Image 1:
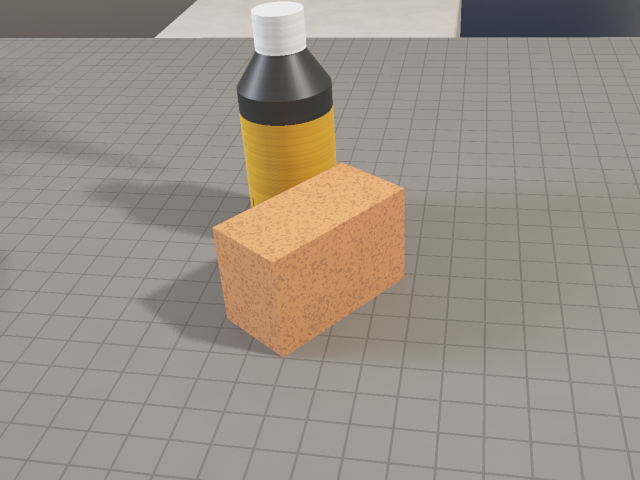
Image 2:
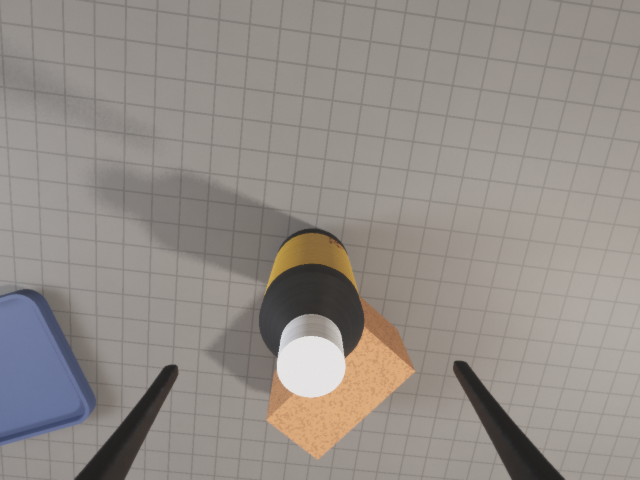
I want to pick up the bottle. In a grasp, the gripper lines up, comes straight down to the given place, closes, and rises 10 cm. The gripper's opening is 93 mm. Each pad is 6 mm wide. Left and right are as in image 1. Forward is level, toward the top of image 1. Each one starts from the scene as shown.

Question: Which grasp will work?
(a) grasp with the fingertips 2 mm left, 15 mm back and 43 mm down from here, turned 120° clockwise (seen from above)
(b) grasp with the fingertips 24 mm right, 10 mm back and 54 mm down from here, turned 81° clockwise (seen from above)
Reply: (a)

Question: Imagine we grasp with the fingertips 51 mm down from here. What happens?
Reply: It slips out as the fingers close.

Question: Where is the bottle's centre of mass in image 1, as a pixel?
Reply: (289, 145)

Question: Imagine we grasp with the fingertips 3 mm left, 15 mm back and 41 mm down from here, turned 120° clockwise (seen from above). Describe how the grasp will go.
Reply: It's held firmly, and lifts cleanly.

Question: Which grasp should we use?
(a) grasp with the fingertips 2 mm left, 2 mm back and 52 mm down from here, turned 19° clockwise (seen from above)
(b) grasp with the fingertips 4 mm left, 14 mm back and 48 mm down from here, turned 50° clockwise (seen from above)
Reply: (b)

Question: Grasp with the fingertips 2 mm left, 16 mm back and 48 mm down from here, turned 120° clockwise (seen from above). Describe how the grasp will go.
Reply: It's held firmly, and lifts cleanly.

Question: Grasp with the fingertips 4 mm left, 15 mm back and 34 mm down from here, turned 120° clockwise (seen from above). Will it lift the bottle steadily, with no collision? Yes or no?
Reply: Yes

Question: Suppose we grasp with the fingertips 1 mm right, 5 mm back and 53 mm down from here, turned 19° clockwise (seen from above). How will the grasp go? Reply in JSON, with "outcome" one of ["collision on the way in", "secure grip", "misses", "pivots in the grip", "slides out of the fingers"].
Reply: {"outcome": "slides out of the fingers"}

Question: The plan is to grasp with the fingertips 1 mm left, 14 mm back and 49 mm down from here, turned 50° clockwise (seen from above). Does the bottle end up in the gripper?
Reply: Yes

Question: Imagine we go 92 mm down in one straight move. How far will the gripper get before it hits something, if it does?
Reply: All the way
